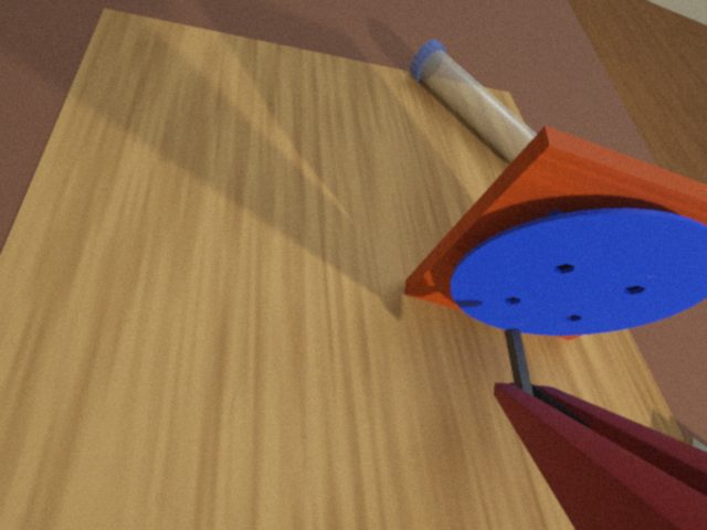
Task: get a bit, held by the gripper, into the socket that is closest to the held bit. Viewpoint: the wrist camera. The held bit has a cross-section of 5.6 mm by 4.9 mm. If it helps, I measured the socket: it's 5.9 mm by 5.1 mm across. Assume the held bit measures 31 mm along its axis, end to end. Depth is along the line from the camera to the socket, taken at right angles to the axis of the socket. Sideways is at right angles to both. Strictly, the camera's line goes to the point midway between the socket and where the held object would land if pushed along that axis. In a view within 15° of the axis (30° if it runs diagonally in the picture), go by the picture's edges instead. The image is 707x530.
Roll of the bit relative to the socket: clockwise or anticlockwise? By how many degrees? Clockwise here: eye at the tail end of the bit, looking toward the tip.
Unclear from this view: probably between 7.0 degrees clockwise and 23.0 degrees anticlockwise. I'd look again from closer, or from another side.
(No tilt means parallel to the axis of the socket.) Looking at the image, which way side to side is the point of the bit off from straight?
Left
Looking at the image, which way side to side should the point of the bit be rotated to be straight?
Right
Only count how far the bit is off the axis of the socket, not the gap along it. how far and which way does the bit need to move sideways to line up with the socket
1 mm right
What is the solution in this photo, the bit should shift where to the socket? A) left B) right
B
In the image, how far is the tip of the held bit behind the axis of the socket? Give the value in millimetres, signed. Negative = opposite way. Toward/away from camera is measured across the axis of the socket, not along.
1
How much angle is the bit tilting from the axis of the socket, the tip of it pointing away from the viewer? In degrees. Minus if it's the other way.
-2.8
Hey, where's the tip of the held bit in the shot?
[512, 330]
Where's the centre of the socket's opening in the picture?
[512, 301]
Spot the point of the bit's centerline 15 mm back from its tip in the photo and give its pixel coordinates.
[520, 374]
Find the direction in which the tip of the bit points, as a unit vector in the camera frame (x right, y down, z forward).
[0.06, -0.84, 0.54]
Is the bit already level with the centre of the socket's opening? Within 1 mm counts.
No
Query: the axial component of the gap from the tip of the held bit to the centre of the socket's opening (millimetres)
11 mm
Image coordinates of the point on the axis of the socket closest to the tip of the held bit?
[515, 329]
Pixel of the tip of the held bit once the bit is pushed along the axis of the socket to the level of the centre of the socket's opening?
[509, 302]
